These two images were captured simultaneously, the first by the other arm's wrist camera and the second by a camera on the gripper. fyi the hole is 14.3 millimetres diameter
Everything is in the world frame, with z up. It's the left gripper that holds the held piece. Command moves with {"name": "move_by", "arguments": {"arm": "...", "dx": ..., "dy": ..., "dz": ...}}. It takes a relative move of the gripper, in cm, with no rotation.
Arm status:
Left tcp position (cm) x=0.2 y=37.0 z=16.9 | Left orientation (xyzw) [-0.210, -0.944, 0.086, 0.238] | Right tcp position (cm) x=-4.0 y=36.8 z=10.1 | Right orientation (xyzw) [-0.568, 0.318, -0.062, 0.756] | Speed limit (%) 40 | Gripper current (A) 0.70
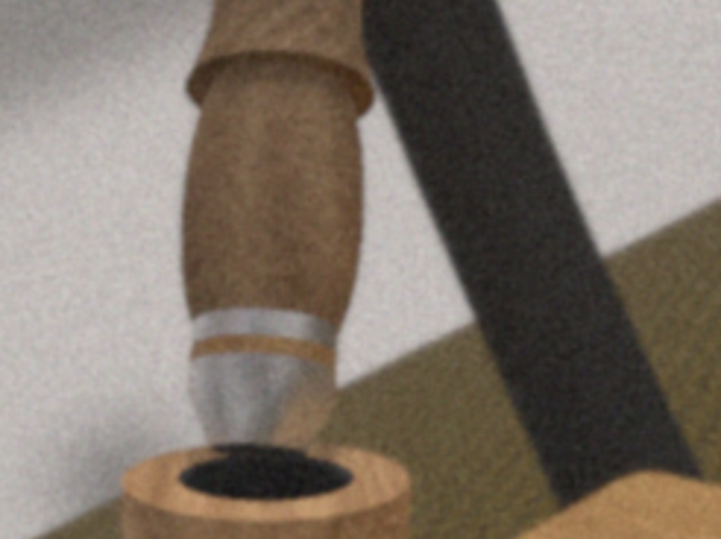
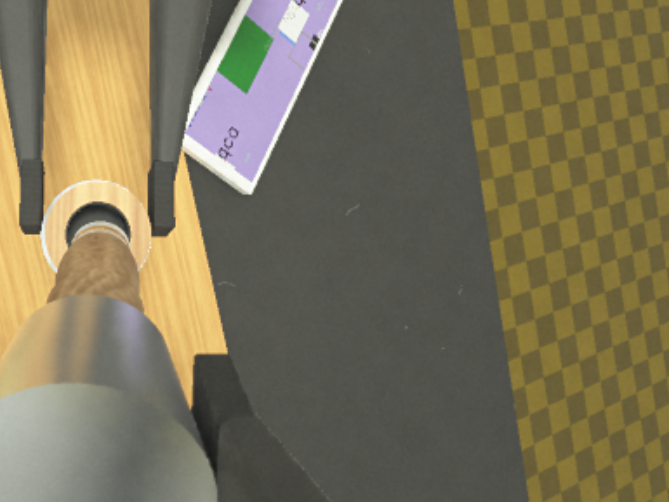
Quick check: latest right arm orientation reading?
[-0.568, 0.318, -0.062, 0.756]

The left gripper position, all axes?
x=0.2 y=37.0 z=16.9
